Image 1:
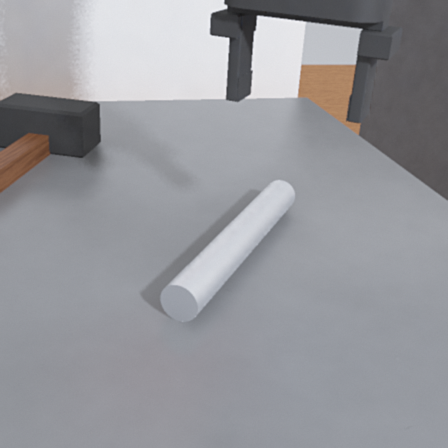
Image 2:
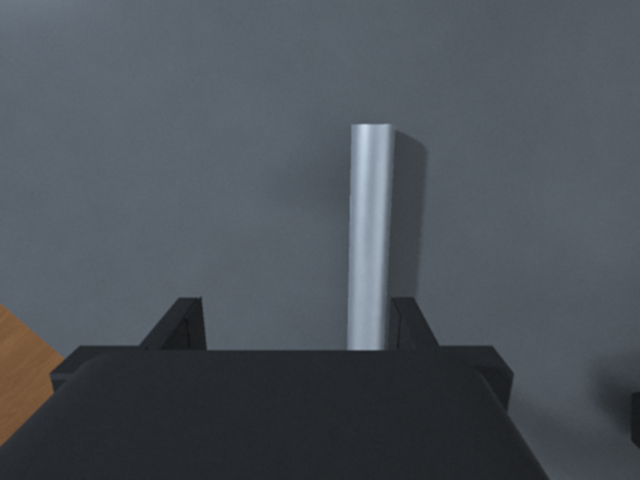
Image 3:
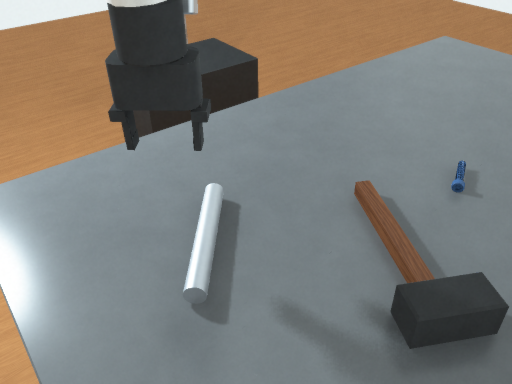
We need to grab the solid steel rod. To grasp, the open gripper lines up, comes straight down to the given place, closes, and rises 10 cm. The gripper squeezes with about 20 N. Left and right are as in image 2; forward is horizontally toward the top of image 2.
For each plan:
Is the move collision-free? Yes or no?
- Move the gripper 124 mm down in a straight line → No
